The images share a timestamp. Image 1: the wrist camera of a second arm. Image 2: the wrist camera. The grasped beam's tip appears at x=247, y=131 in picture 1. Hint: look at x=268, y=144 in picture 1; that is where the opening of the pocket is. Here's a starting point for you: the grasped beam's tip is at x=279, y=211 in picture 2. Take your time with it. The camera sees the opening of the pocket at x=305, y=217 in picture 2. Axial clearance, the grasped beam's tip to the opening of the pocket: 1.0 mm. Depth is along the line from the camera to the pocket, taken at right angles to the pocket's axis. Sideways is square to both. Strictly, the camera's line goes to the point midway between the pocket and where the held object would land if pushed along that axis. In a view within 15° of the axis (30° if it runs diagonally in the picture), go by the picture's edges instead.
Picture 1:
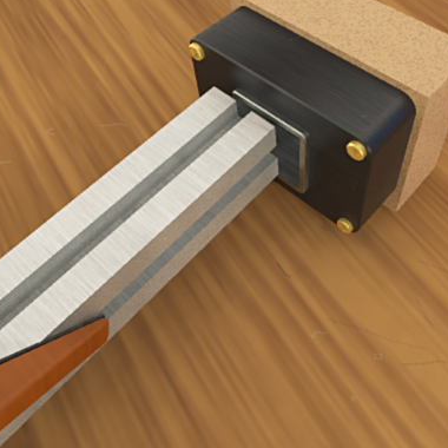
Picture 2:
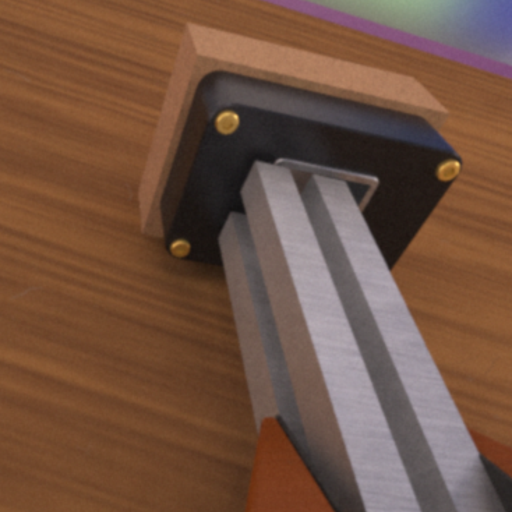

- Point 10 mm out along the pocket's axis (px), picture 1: x=250, y=160
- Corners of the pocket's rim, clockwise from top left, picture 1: x=236, y=97, x=299, y=138, x=299, y=189, x=242, y=150
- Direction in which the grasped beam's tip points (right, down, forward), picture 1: [0.64, -0.64, 0.42]
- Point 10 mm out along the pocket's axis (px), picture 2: x=313, y=234
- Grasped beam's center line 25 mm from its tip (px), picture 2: x=295, y=261
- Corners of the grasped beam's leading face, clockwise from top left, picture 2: x=255, y=160, x=345, y=181, x=299, y=254, x=218, y=238
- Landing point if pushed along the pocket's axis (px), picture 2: x=278, y=209
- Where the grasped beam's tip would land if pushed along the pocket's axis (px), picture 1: x=249, y=130
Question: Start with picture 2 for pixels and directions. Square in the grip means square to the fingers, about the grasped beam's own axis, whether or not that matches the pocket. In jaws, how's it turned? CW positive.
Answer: +14°
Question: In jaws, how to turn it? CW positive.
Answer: -14°
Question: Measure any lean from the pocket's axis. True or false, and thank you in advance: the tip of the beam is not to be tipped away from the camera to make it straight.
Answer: False
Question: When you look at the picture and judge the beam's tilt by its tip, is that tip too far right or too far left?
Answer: The tip is too far right.
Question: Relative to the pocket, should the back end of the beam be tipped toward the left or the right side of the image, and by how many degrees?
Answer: Toward the right side, 2 degrees
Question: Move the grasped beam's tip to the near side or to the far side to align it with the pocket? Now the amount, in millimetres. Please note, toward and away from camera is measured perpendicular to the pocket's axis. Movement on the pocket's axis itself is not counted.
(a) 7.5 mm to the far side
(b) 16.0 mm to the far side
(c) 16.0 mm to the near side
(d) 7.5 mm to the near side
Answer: a
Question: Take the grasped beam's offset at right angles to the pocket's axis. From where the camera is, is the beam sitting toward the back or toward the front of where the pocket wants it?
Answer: front
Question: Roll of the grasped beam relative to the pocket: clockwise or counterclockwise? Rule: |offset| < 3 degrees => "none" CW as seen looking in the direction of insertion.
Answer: none
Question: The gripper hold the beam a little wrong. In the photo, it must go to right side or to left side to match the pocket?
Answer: Right side
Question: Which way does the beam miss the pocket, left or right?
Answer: left
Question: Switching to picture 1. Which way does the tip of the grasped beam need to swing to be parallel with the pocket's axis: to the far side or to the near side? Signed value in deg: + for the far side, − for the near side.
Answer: 3
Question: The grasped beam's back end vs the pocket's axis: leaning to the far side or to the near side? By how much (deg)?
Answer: 3 degrees to the far side
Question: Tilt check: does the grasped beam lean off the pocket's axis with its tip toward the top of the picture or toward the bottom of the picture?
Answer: Up
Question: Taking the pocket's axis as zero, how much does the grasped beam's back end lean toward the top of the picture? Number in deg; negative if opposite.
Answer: -2
